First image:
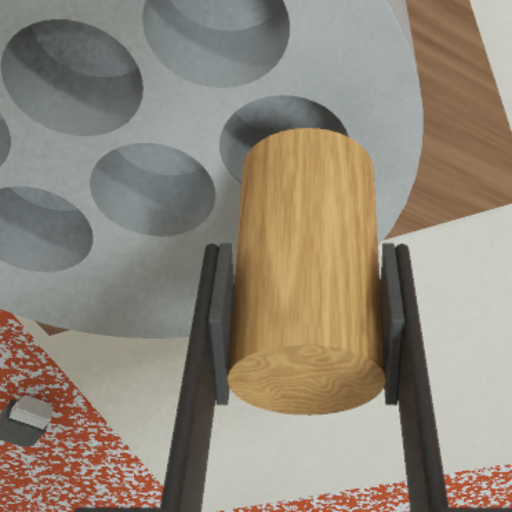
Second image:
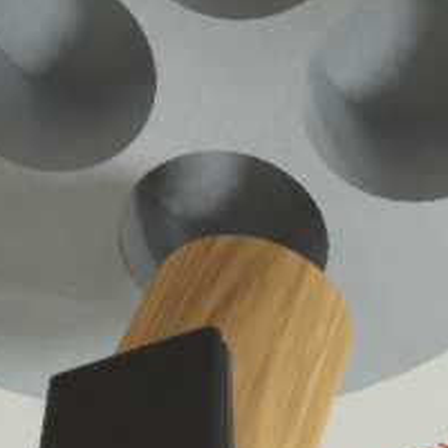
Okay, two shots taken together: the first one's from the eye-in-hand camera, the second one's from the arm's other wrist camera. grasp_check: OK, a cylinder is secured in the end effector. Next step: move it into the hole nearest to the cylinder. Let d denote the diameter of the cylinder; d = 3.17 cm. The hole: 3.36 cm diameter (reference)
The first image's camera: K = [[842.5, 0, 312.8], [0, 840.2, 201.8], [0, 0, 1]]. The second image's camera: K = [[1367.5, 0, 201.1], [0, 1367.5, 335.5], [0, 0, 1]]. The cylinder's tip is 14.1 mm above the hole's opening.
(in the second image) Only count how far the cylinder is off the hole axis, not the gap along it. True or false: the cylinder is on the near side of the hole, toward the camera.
False
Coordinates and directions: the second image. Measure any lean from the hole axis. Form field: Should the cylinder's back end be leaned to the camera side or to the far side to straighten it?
The back end should be leaned 5° to the camera side.
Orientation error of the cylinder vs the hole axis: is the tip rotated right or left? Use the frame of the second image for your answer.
Right
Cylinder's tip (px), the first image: (308, 173)
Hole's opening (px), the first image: (284, 149)
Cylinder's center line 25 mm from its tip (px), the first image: (307, 258)
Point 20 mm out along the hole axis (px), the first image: (282, 201)
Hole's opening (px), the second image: (222, 243)
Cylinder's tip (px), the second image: (249, 321)
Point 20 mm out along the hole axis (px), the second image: (206, 318)
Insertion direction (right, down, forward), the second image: [0.13, -0.60, 0.79]
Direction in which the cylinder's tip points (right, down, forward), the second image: [0.28, -0.63, 0.73]
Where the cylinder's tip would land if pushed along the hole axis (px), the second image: (258, 269)
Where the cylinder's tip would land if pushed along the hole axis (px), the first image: (308, 137)
